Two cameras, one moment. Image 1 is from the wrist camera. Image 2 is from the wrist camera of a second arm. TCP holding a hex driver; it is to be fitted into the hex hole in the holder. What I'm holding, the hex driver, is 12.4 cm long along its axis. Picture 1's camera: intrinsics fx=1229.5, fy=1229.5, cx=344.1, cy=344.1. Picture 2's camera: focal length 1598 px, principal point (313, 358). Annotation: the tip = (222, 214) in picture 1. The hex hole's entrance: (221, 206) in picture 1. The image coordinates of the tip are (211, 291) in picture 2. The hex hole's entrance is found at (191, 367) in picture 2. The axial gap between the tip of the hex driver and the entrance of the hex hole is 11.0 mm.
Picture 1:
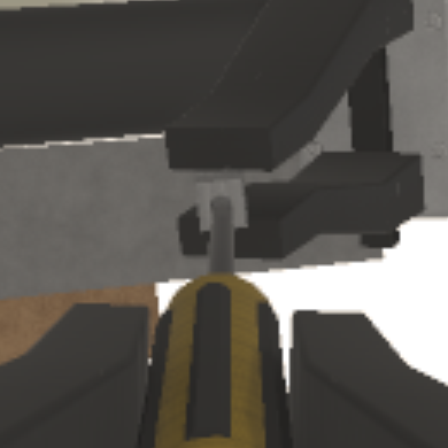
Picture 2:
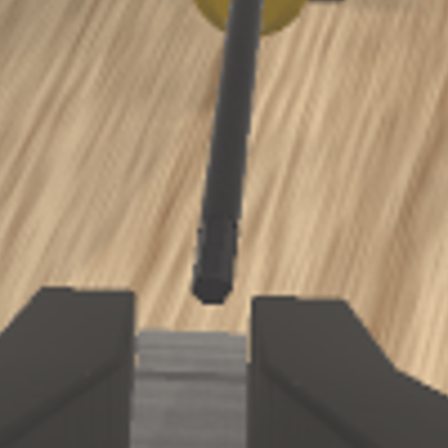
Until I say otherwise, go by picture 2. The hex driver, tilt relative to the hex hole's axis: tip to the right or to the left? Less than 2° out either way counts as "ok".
Left
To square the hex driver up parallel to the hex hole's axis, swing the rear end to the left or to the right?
Left
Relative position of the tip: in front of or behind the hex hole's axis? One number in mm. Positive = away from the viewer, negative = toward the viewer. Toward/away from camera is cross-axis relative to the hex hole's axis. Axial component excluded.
-0.5
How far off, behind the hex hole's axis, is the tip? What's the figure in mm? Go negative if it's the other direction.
-0.5
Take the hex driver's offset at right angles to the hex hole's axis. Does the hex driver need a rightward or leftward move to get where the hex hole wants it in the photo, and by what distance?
Leftward, 1.7 mm
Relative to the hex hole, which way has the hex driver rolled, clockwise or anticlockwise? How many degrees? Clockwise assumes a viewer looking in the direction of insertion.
Hard to tell from this view: probably between 21° clockwise and 9° anticlockwise. A closer look or another angle would help.
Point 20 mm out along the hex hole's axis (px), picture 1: (221, 238)
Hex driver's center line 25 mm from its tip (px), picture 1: (221, 249)
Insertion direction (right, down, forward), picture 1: [-0.09, -0.39, 0.92]
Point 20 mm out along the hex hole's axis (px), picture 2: (196, 241)
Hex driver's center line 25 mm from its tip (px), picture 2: (228, 153)
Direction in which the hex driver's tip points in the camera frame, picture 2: [-0.03, 0.64, -0.77]
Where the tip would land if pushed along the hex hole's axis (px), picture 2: (209, 363)
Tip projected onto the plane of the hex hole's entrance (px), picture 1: (222, 197)
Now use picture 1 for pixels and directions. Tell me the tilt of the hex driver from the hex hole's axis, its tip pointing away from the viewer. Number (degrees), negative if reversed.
3
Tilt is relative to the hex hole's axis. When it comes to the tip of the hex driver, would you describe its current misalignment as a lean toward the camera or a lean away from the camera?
Away
